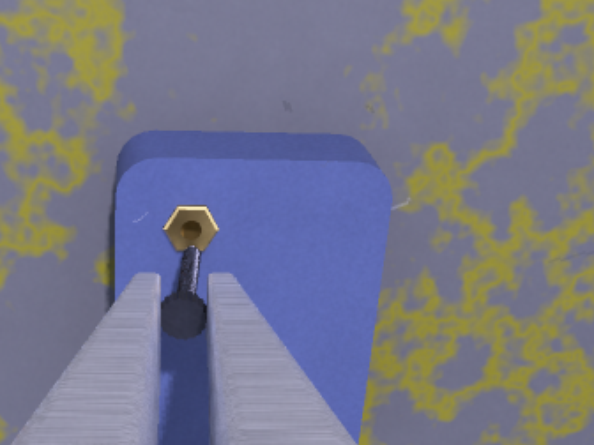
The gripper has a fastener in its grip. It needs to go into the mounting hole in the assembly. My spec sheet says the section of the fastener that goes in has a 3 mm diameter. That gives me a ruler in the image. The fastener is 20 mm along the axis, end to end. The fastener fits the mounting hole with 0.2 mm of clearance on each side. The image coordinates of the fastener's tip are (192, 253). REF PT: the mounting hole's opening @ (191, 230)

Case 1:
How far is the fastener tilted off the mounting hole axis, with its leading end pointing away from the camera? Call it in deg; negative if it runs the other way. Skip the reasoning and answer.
-5

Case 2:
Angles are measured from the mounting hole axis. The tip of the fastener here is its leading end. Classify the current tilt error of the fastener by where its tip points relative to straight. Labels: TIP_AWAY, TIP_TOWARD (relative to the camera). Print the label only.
TIP_TOWARD

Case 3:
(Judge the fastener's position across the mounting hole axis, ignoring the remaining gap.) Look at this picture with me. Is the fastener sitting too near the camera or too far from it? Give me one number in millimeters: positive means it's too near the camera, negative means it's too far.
-4 mm

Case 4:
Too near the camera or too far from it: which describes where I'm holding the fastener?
Too far from it.

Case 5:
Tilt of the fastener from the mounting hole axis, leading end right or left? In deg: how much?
8° right

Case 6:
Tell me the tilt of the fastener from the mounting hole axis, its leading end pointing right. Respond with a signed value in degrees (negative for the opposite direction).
8
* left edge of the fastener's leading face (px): (183, 254)
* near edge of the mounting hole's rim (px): (189, 220)
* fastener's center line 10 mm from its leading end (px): (187, 285)
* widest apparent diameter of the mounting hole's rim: 21 px
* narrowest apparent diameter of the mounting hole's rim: 19 px
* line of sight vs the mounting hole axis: 22°
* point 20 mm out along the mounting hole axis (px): (199, 282)
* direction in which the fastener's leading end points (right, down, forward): [0.08, -0.55, 0.83]
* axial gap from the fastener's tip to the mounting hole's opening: 1 mm
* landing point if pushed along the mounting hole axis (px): (191, 250)
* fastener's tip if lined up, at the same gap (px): (191, 233)
